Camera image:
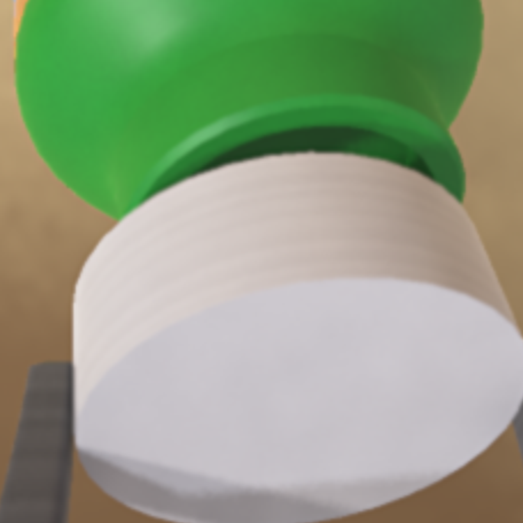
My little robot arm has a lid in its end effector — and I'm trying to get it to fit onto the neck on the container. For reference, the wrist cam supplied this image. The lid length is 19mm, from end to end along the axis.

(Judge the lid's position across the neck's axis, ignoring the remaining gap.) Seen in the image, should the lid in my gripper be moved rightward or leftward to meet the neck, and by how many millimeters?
Rightward, 5 mm

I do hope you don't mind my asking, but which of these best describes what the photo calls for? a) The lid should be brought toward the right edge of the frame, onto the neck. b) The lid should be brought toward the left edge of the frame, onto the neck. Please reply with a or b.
a

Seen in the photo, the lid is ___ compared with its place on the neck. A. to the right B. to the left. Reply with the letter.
B

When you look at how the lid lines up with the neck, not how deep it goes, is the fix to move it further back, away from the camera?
No

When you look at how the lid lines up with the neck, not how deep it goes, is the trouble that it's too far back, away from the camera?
Yes

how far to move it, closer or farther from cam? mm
closer, 1 mm

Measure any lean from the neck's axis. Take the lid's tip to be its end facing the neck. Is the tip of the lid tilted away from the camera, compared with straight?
Yes

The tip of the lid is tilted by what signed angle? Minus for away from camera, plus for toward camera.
-2.3°

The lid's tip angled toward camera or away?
away
